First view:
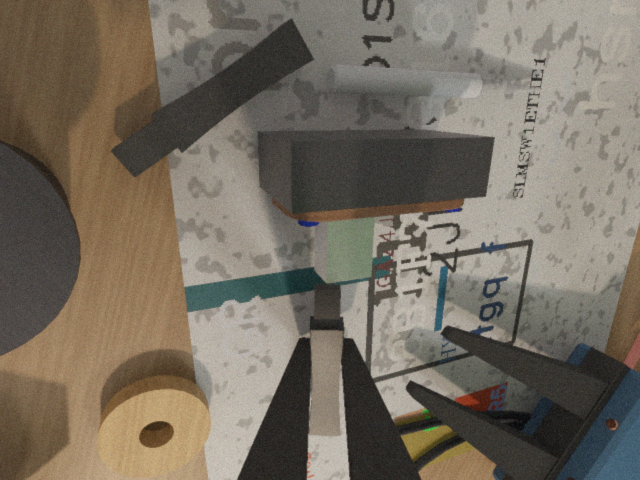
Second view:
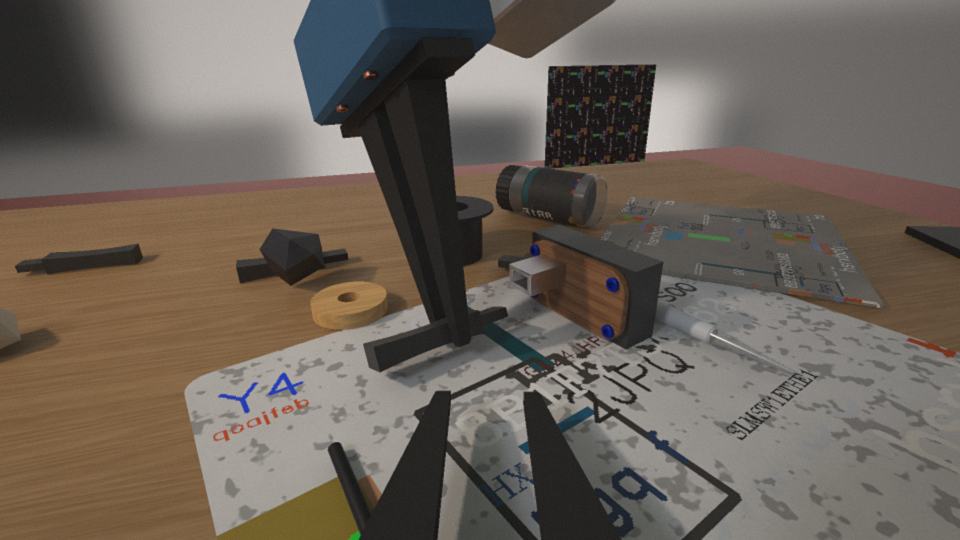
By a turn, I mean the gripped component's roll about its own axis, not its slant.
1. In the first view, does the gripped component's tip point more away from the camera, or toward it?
Toward
